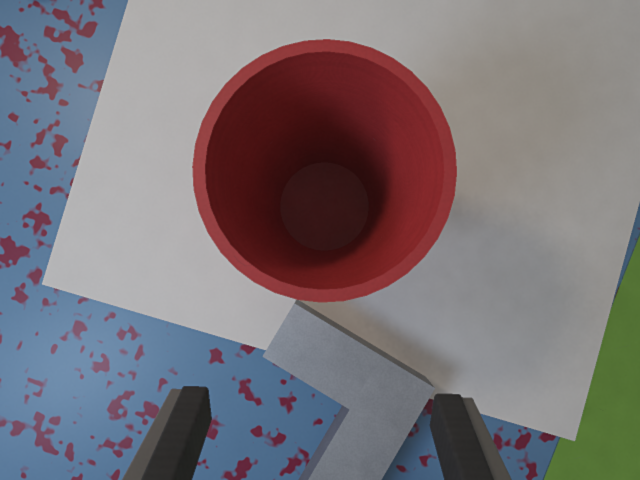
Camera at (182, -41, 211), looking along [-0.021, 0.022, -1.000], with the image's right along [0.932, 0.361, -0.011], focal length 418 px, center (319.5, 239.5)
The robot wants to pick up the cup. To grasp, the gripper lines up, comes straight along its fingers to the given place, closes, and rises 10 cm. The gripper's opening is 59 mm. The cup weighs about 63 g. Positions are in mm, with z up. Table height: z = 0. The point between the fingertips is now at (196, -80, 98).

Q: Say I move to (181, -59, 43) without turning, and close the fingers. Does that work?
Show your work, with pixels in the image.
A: Open fingertips: (234, 289) and (382, 293)
Their height above the table: 43 mm
Way in: clear.
Between the pads: nothing. They close 4 mm to the side of it.
Answer: No

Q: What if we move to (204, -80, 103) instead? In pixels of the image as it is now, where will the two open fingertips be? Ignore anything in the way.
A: (237, 422) and (468, 429)

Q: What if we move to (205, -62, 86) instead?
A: (272, 342) and (472, 347)

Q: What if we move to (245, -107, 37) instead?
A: (338, 453) and (482, 458)

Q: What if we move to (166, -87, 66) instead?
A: (150, 355) and (320, 360)

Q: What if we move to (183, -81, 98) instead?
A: (167, 387) and (387, 394)

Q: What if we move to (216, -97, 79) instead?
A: (267, 453) and (456, 459)

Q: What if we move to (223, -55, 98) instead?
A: (339, 353) and (560, 359)

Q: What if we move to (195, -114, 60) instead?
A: (203, 453) and (368, 458)
